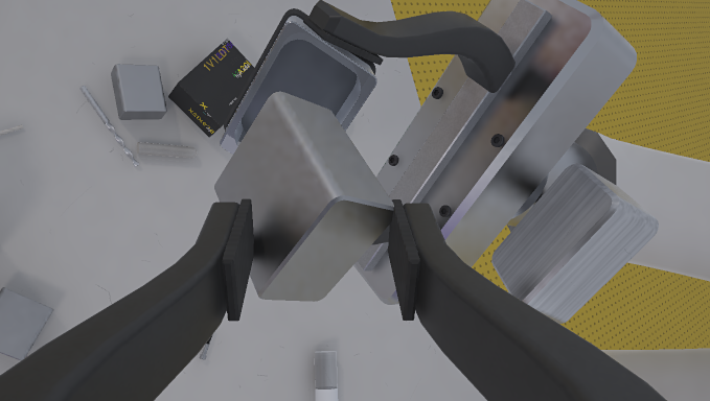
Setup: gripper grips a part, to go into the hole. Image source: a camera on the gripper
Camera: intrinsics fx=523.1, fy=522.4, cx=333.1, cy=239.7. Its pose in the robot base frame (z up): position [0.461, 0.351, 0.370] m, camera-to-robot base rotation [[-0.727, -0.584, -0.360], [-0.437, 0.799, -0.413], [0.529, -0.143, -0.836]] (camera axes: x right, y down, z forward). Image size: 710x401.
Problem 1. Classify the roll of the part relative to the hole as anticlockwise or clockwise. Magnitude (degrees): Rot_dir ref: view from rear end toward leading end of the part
Anticlockwise, 1.2°
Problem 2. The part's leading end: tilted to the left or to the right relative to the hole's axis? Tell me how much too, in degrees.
Left, 22.1°
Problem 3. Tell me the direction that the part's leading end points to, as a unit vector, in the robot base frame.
[0.52, -0.64, -0.57]
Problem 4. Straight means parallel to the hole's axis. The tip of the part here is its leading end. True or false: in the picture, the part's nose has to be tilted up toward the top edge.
False
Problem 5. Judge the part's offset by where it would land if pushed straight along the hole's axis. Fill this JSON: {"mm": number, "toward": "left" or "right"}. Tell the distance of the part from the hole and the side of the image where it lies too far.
{"mm": 4.7, "toward": "left"}
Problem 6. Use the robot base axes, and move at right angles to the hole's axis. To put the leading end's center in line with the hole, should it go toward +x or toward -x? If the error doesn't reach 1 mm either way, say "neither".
-x
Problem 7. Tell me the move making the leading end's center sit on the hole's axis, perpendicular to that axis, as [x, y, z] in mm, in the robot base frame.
[-2.8, -2.6, 2.8]
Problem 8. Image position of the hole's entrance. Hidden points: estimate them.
(296, 113)
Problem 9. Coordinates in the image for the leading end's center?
(272, 150)
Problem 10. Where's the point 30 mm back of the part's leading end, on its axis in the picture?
(322, 245)
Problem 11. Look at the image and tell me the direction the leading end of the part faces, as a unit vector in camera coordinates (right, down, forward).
[-0.40, -0.73, 0.55]
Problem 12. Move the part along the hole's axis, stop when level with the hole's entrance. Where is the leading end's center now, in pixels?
(280, 116)
